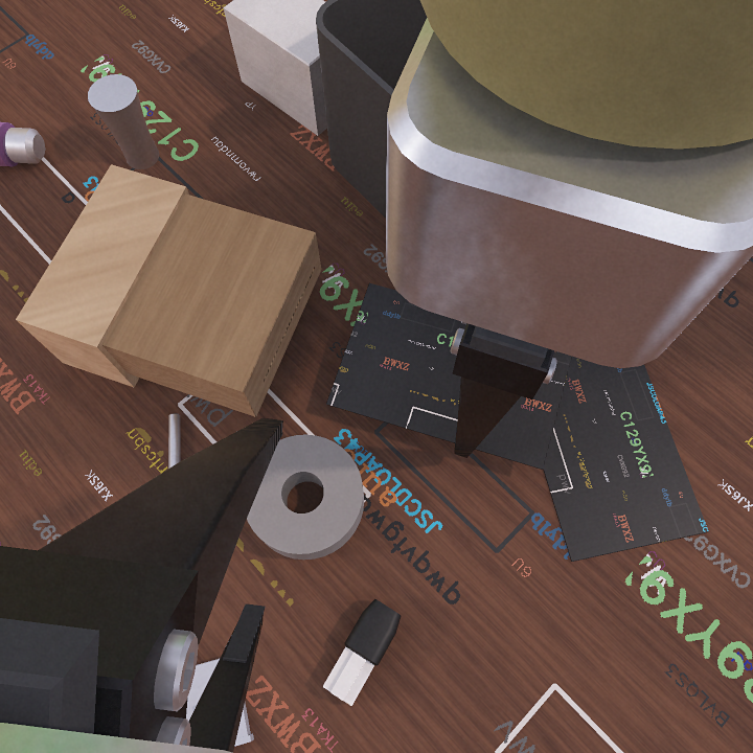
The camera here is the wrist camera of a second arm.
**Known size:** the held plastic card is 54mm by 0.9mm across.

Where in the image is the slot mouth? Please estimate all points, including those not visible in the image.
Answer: (289, 322)

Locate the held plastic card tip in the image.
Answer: (348, 342)

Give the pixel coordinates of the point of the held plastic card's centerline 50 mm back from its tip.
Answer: (468, 376)

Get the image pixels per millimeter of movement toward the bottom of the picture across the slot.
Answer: 2.5

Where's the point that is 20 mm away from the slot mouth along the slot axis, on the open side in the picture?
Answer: (336, 337)

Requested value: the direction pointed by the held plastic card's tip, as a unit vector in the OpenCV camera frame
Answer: [-0.95, -0.28, 0.15]

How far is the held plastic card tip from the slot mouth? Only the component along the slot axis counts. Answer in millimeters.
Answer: 24 mm

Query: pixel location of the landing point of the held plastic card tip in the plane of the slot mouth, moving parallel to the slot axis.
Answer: (293, 324)

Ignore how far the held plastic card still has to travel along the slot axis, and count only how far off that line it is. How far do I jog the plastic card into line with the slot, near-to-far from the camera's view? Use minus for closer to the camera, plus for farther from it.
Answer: -6 mm

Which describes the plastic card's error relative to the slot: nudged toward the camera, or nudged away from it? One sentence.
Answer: It's nudged away from the camera.

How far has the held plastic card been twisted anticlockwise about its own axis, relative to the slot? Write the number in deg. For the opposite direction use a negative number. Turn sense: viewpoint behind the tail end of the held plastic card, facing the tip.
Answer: 5

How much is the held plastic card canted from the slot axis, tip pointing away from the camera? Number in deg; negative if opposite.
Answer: 1

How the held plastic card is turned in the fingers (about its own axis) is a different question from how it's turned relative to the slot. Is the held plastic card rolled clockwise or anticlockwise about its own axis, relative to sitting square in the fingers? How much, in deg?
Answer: Anticlockwise, 5 degrees

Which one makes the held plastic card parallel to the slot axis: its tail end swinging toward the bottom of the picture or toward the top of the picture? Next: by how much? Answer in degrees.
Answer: Down, 2 degrees

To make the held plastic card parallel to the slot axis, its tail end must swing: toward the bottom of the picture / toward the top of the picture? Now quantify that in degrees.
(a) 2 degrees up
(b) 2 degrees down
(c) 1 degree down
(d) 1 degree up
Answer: b
